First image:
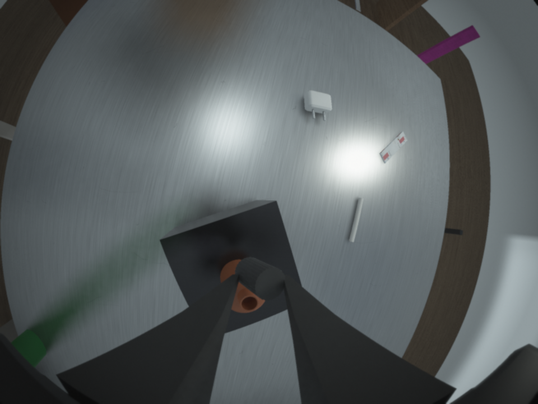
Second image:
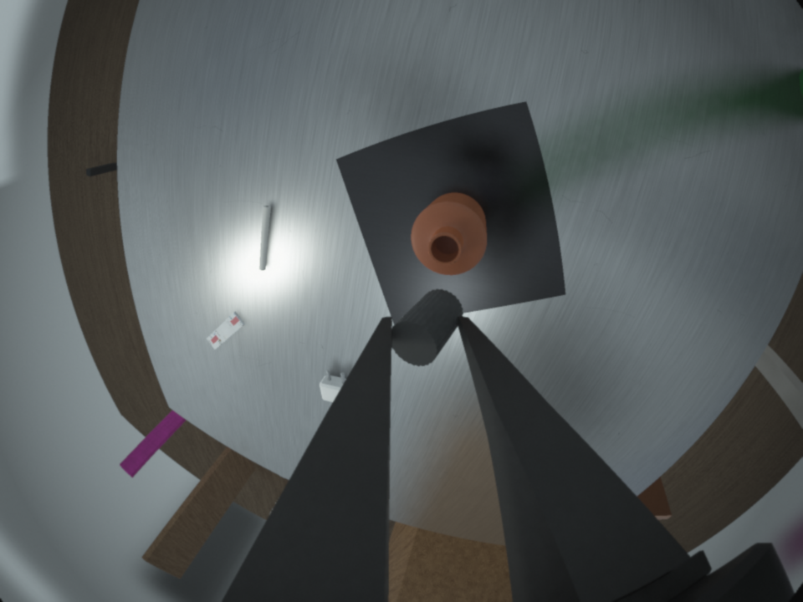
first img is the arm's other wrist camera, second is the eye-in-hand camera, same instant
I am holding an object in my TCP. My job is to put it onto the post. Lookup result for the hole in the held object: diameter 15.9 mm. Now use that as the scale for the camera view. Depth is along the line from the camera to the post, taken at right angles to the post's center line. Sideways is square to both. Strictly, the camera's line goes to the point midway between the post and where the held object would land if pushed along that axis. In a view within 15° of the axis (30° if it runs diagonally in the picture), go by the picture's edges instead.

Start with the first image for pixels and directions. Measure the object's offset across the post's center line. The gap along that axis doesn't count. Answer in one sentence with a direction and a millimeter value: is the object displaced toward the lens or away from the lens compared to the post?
It is displaced 25 mm toward the lens.

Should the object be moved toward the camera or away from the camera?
away from the camera

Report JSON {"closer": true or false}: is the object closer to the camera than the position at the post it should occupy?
{"closer": true}

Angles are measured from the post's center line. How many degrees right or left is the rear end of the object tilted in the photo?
15° right.

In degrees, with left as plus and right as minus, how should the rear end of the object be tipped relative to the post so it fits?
+15°
